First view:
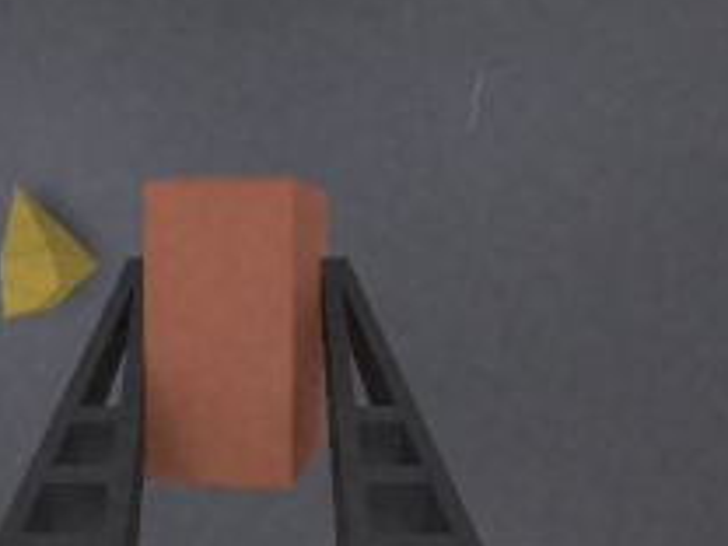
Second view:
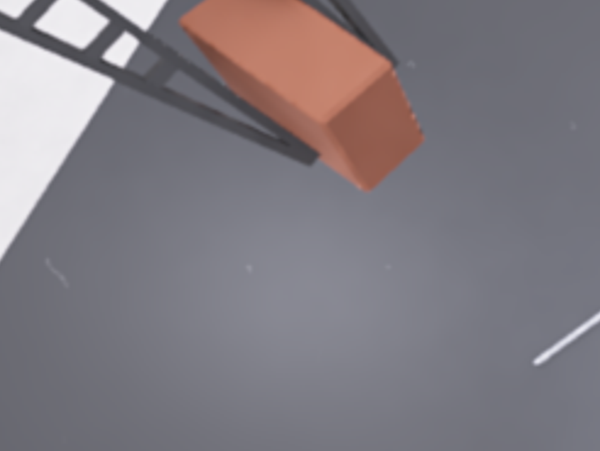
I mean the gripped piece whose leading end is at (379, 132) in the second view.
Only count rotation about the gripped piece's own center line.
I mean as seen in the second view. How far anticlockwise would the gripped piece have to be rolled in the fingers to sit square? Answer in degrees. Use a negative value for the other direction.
13

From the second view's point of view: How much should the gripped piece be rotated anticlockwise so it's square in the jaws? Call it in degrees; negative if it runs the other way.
13

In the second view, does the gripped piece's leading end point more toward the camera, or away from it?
Toward
